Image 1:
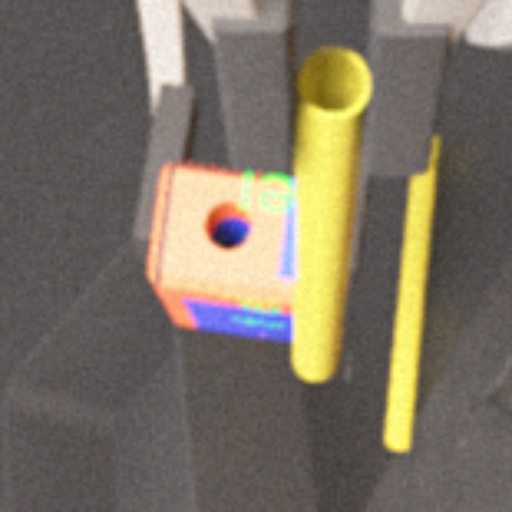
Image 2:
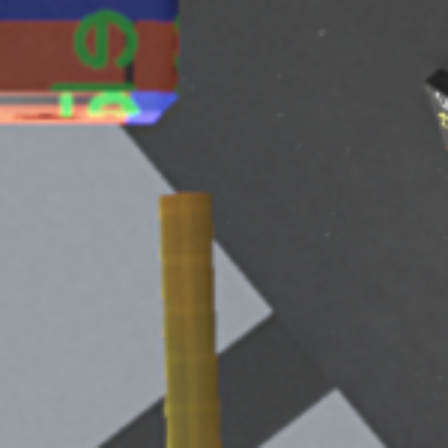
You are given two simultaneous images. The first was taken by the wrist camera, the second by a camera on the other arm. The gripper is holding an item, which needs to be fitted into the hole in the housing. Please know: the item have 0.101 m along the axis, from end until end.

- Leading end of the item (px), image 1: [316, 358]
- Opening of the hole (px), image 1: [227, 226]
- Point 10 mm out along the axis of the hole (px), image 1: [222, 209]
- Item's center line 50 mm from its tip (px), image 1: [322, 256]
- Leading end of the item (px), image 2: [184, 195]
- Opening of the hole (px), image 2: [47, 116]
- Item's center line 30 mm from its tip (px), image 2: [192, 414]
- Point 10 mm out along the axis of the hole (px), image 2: [47, 201]
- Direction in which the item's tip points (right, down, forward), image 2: [-0.04, -1.00, -0.09]
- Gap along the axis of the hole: 9 mm
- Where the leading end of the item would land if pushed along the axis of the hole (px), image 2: [185, 129]
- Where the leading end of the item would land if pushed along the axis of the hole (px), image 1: [318, 368]

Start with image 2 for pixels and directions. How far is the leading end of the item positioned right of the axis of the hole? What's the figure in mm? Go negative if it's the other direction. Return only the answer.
18

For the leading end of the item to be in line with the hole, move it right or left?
Left

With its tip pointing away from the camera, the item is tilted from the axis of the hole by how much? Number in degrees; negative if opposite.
5.0

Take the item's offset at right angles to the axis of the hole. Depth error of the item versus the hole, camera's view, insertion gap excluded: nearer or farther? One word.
farther

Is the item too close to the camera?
No.

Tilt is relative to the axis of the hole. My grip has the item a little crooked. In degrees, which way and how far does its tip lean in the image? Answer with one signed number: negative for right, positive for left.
2.5°

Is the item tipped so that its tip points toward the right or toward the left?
Its tip points toward the left.

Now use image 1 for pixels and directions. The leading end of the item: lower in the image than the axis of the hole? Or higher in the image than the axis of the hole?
Lower

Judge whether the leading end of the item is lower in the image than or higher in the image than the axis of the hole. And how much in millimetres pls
Lower, 24 mm
